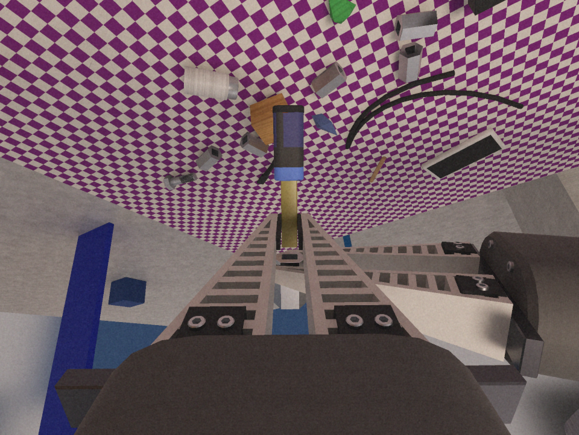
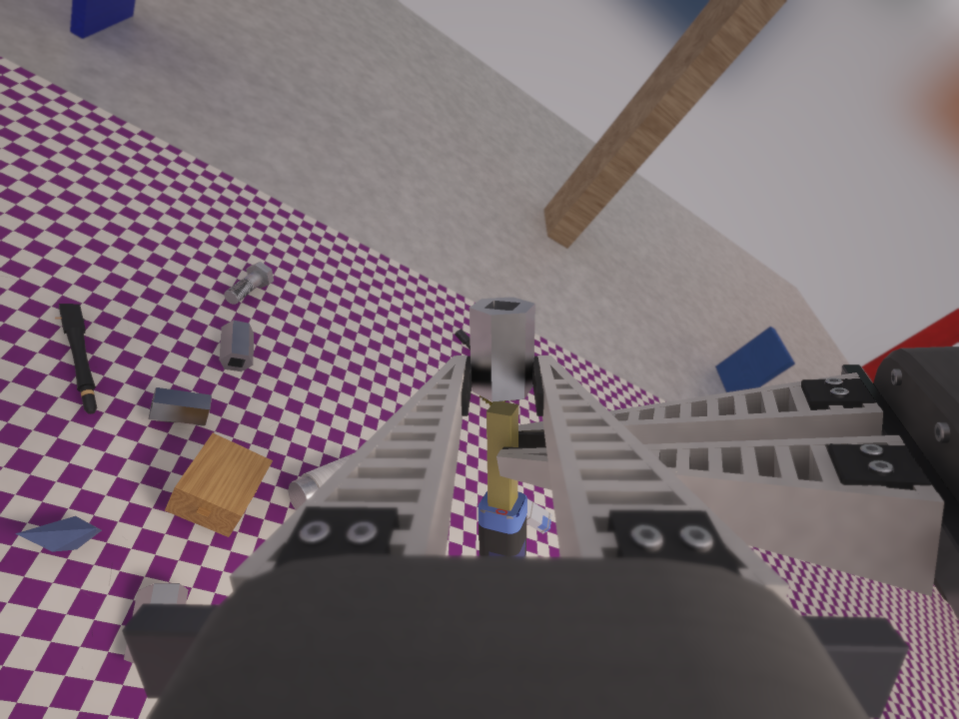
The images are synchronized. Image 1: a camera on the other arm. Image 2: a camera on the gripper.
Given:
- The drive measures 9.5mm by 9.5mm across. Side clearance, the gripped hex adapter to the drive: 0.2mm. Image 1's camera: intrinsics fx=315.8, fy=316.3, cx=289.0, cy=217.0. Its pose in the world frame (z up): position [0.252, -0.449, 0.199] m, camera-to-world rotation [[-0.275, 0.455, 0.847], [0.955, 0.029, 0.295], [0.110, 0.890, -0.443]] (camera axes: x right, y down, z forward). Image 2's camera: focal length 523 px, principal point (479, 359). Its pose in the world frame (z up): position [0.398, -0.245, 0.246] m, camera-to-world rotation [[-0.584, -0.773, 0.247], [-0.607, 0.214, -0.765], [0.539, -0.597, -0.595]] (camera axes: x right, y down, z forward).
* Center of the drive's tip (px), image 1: (289, 245)
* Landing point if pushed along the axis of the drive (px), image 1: (289, 245)
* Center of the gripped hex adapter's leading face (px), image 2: (502, 388)
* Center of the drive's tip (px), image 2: (502, 408)
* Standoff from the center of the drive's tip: 7.7 mm
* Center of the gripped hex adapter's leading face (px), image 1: (289, 256)
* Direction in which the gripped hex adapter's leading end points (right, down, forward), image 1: [-0.01, -0.97, -0.23]
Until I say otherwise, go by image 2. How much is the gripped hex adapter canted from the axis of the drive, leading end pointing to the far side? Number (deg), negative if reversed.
0
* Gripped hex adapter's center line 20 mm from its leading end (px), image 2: (502, 335)
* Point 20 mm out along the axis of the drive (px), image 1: (289, 275)
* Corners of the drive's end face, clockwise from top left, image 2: (494, 400), (519, 404), (511, 416), (485, 411)
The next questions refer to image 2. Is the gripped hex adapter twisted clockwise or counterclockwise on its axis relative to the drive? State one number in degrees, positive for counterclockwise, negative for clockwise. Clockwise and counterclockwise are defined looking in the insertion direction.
0
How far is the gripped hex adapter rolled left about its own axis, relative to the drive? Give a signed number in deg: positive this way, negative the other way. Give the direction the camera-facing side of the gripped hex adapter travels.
0
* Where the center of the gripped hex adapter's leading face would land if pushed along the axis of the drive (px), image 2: (502, 408)
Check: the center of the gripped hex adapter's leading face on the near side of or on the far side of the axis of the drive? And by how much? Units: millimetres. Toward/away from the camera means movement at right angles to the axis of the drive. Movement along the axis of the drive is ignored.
0.1 mm to the near side
